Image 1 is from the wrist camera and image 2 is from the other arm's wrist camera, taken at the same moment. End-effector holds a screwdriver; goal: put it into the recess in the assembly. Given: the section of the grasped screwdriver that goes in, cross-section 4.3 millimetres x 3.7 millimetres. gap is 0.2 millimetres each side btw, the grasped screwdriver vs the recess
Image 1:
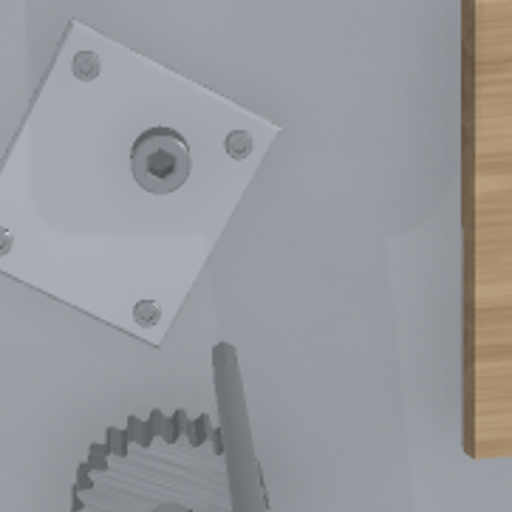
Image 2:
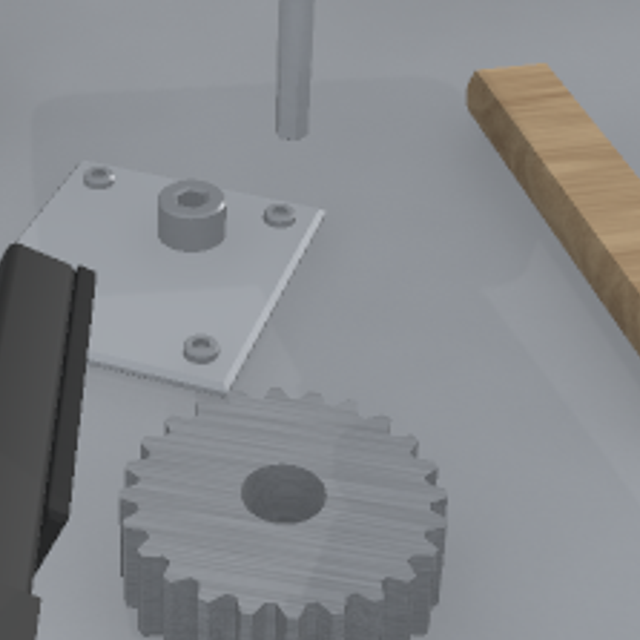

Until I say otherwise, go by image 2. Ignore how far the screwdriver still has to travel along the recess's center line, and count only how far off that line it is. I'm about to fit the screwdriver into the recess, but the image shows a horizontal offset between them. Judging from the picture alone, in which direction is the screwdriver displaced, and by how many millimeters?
Right, 13.0 mm.
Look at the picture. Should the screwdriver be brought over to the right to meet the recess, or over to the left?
left
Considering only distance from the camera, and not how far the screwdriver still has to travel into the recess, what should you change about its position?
Move it farther from the camera
